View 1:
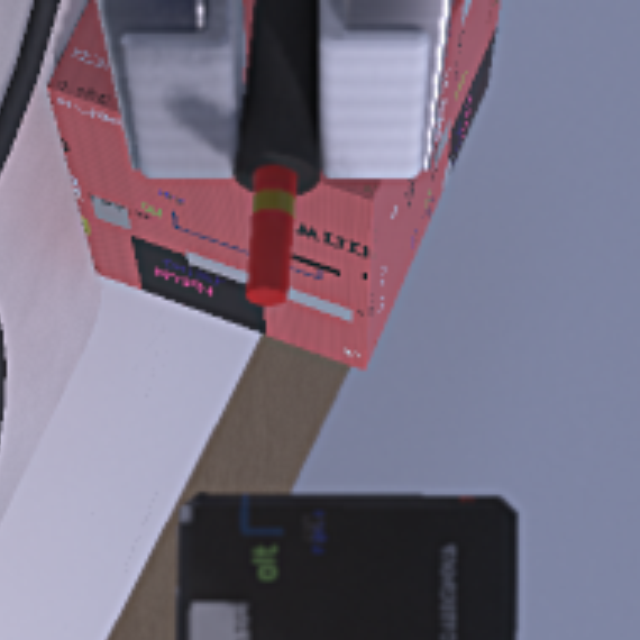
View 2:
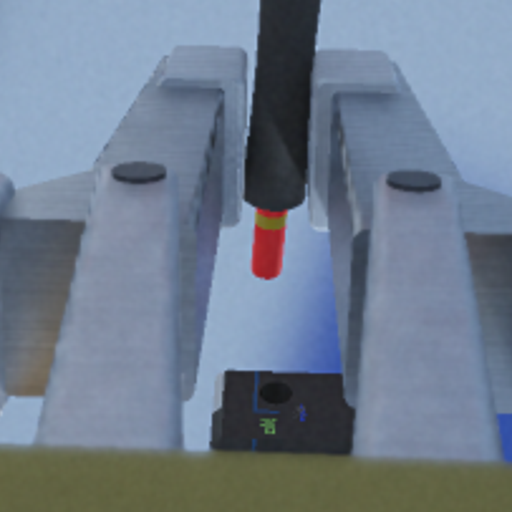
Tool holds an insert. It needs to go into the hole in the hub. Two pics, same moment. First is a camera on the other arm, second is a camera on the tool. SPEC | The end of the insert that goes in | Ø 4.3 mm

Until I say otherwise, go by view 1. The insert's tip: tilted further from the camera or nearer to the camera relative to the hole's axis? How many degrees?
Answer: nearer, 1°
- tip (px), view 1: x=266, y=297
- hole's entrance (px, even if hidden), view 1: x=281, y=521
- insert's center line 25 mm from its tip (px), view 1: x=284, y=64
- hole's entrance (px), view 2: x=276, y=392
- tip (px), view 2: x=266, y=270
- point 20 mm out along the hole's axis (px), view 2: x=279, y=287
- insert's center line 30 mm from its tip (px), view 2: x=283, y=80
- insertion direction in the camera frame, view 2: [-0.01, 0.84, 0.54]
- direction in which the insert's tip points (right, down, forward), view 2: [-0.06, 0.85, 0.53]
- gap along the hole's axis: 23.0 mm
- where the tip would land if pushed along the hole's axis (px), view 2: x=262, y=392
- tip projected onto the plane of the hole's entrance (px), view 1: x=262, y=520
